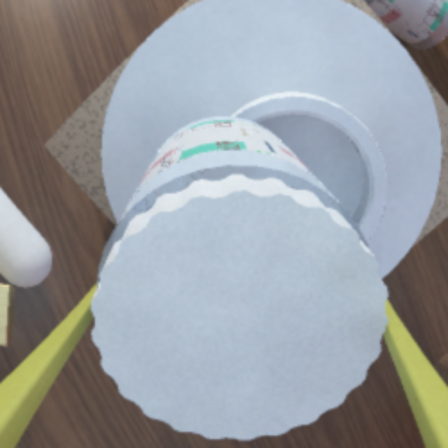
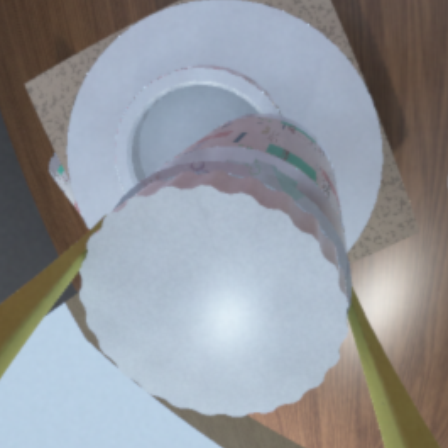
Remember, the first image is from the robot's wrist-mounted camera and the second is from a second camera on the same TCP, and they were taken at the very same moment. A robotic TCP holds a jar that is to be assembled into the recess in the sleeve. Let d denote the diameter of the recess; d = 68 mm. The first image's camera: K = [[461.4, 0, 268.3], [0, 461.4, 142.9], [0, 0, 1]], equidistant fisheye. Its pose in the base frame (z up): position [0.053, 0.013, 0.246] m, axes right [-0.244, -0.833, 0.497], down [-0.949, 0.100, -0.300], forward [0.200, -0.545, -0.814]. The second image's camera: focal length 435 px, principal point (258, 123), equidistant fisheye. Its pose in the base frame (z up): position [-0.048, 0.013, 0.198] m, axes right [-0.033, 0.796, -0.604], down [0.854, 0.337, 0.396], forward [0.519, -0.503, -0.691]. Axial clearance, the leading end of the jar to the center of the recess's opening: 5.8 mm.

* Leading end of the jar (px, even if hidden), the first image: (223, 192)
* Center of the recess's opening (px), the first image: (293, 192)
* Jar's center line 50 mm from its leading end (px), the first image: (229, 235)
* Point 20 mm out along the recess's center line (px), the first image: (296, 206)
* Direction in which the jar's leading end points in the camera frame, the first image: [-0.13, -0.17, 0.98]
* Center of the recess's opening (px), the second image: (201, 159)
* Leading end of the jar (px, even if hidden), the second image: (262, 185)
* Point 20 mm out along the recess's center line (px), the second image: (195, 171)
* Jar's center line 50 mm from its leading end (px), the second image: (245, 225)
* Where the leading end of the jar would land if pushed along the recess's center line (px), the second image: (262, 181)
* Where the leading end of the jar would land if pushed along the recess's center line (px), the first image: (224, 189)

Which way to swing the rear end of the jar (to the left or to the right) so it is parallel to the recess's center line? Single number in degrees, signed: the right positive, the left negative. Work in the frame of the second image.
7

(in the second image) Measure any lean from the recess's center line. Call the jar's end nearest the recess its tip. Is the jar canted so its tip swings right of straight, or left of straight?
Right

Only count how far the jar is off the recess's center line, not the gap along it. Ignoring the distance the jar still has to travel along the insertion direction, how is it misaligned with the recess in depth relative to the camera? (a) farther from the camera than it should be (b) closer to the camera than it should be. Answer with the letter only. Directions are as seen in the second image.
a

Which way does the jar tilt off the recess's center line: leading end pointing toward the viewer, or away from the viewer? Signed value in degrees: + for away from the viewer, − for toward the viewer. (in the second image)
0

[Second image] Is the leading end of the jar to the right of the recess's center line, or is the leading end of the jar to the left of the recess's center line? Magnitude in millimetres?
Right, 29.7 mm

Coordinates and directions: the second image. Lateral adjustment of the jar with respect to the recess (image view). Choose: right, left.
Left
